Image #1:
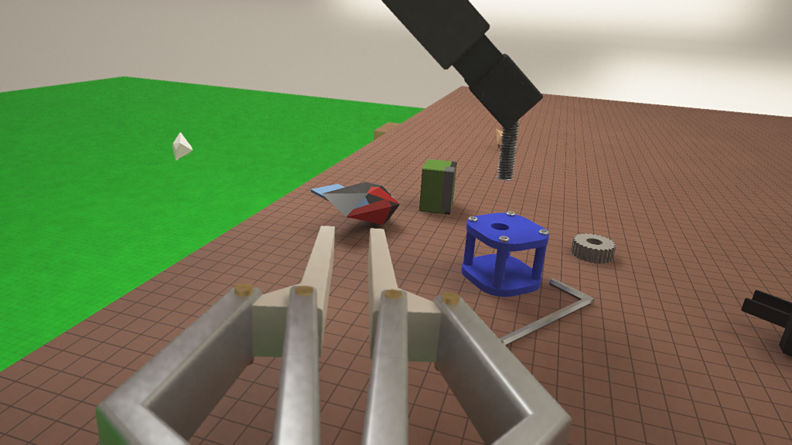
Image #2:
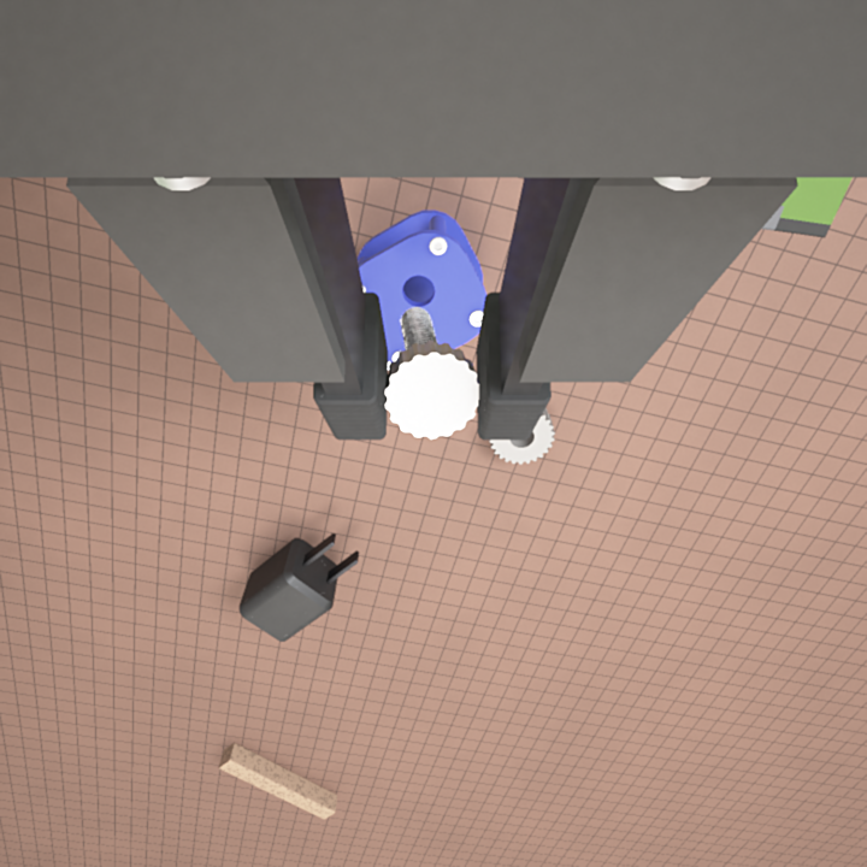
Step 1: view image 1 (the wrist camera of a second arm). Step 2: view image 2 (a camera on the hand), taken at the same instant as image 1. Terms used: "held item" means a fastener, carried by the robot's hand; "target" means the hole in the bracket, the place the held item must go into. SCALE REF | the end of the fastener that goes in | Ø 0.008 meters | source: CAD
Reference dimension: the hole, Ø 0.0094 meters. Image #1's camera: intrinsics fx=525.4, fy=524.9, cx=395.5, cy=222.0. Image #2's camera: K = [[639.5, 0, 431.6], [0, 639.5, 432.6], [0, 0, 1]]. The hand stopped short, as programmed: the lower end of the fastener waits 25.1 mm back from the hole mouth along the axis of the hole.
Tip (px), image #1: (504, 178)
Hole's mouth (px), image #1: (500, 226)
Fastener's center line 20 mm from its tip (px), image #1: (509, 137)
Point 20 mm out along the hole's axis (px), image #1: (505, 188)
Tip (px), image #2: (415, 321)
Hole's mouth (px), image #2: (418, 291)
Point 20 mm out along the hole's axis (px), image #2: (417, 317)
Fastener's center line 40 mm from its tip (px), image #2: (433, 395)
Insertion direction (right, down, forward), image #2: [0.00, -0.52, 0.85]
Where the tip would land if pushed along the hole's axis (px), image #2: (417, 288)
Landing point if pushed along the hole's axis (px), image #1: (498, 226)
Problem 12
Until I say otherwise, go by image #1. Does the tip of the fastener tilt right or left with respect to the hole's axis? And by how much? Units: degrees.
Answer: Right, 1°
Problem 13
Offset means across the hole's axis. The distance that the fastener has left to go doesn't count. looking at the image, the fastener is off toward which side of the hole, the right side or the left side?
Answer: the left side
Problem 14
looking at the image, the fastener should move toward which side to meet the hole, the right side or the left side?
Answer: the right side
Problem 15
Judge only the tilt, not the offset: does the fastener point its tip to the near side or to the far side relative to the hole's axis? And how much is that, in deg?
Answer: Near side, 6°
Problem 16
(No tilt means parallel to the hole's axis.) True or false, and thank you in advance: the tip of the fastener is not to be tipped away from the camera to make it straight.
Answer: False
